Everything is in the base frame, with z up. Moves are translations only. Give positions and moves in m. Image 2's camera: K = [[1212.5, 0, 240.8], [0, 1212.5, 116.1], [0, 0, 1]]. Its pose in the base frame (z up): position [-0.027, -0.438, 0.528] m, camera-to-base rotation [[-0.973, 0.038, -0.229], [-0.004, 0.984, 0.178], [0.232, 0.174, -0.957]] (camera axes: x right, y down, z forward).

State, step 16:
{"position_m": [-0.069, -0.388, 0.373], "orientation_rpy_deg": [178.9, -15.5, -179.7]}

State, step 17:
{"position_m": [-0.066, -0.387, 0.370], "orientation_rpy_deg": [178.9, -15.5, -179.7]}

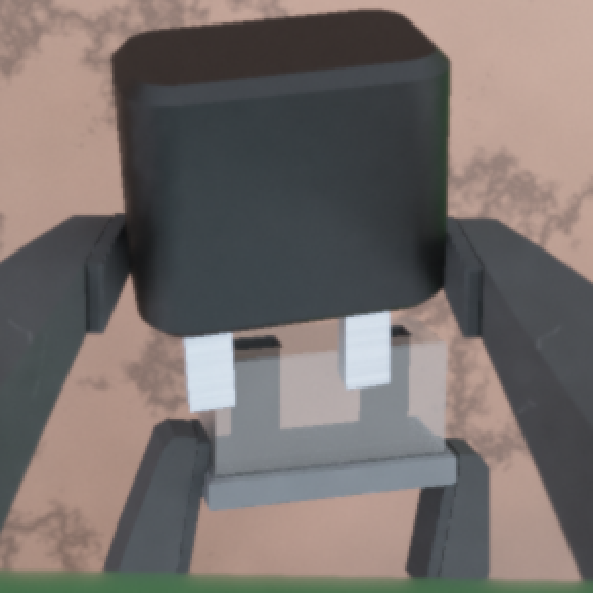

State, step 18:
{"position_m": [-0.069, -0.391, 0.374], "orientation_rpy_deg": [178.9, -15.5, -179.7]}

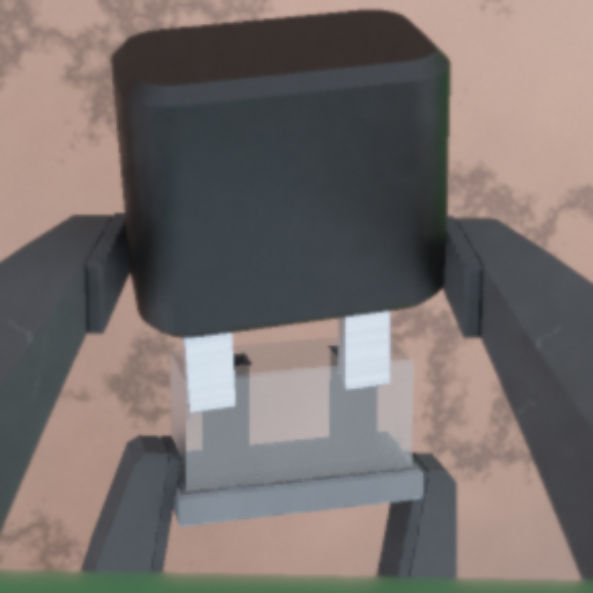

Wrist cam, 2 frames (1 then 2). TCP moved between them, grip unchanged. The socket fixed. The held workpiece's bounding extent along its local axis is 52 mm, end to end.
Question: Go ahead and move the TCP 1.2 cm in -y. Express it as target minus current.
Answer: [0.000, -0.012, 0.000]

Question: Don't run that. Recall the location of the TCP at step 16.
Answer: [-0.069, -0.388, 0.373]

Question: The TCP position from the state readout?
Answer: [-0.069, -0.391, 0.374]
